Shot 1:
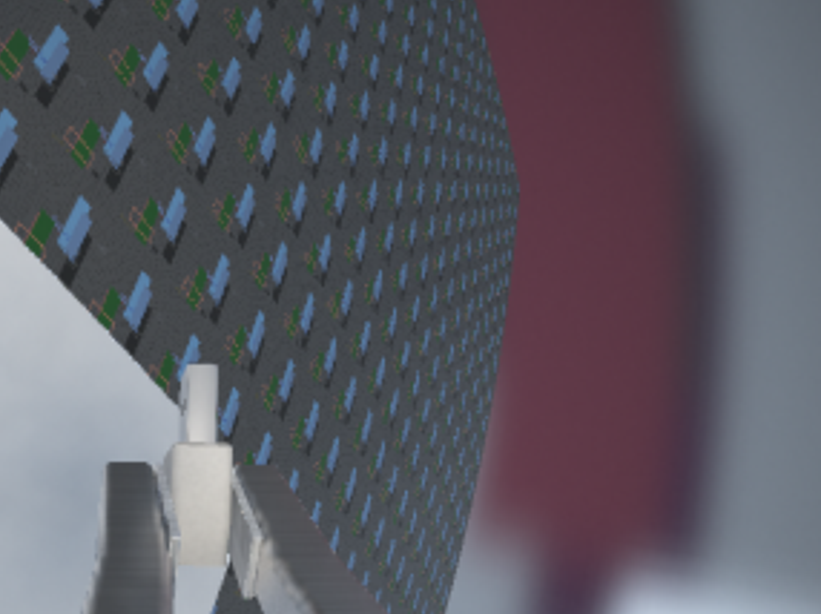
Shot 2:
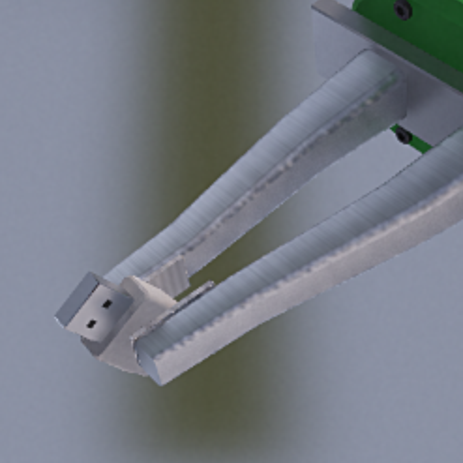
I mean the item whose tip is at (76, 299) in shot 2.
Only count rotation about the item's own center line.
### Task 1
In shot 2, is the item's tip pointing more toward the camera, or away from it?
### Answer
Toward
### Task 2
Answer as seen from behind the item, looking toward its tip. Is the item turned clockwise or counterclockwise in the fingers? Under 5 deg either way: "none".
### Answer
none
